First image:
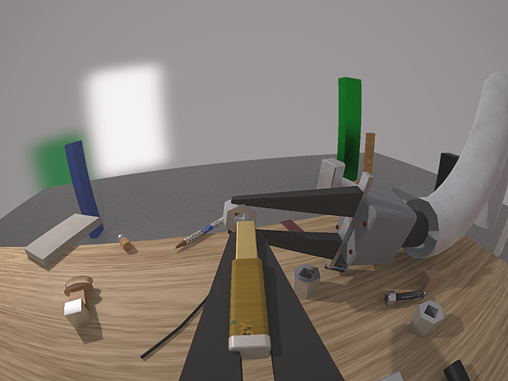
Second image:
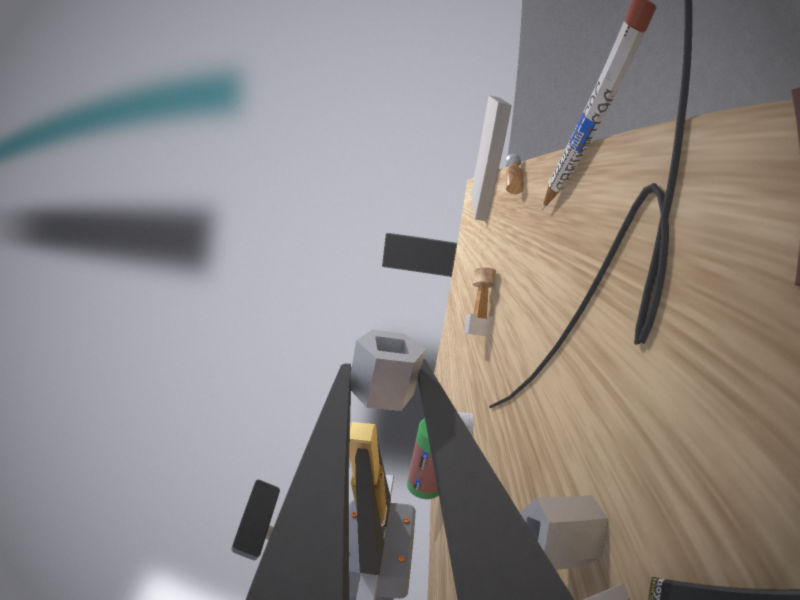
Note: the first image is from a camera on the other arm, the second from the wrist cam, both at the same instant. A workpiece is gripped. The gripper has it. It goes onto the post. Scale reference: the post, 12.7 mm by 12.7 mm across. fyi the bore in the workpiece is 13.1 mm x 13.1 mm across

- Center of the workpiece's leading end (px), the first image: [241, 220]
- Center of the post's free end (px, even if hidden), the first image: [246, 227]
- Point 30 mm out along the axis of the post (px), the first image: [245, 206]
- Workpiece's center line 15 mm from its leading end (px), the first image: [238, 213]
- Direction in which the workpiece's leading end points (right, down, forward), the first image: [0.21, 0.26, -0.94]
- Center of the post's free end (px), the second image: [361, 431]
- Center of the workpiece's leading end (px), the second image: [381, 391]
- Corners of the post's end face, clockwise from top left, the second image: [352, 422], [374, 424], [370, 440], [348, 438]
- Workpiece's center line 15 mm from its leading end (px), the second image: [387, 363]
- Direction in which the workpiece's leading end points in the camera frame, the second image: [-0.20, 0.93, 0.32]
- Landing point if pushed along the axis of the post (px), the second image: [383, 426]
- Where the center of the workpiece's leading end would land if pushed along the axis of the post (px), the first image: [241, 238]

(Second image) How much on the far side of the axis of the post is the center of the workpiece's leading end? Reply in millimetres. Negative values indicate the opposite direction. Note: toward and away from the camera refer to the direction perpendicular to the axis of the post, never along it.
2.1

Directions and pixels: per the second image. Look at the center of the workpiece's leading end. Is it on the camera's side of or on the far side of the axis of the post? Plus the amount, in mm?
2.1 mm to the far side

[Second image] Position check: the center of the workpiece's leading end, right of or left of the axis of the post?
Right

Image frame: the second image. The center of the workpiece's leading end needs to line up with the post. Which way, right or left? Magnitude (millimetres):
10.8 mm left

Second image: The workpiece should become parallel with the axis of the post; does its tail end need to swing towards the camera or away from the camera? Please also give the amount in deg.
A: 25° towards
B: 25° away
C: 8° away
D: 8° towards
D

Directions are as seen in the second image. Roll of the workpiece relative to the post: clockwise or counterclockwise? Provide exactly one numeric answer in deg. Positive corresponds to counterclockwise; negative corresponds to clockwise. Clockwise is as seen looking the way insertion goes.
13
